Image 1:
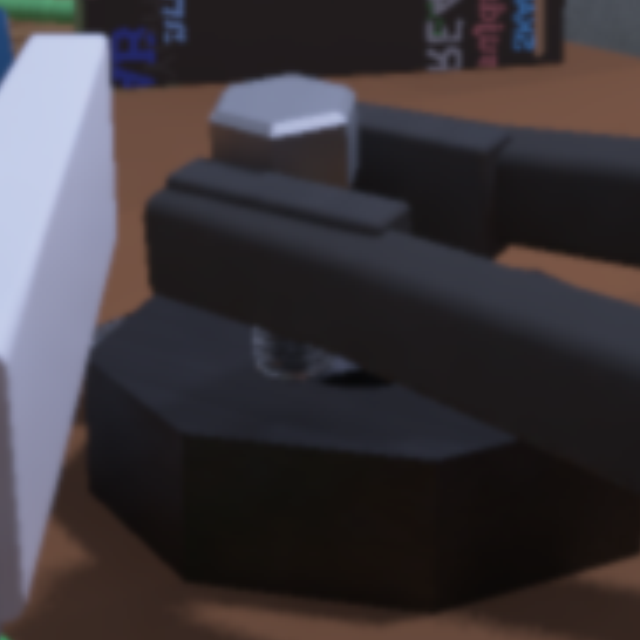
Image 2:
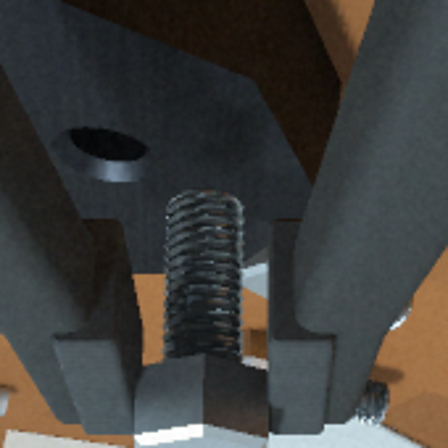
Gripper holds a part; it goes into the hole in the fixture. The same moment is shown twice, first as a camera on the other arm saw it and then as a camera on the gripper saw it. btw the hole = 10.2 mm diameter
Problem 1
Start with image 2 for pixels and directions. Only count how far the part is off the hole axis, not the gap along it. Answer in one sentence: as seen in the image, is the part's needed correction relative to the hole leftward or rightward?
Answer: Its needed correction is leftward.

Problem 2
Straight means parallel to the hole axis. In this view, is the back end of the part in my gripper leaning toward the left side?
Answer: No

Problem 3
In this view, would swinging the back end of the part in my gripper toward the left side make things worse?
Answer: No

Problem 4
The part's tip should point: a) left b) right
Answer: b

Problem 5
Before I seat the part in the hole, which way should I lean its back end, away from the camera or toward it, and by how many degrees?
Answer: Away from the camera, by 5 degrees.

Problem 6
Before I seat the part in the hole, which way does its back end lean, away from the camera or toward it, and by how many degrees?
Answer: Toward the camera, by 5 degrees.
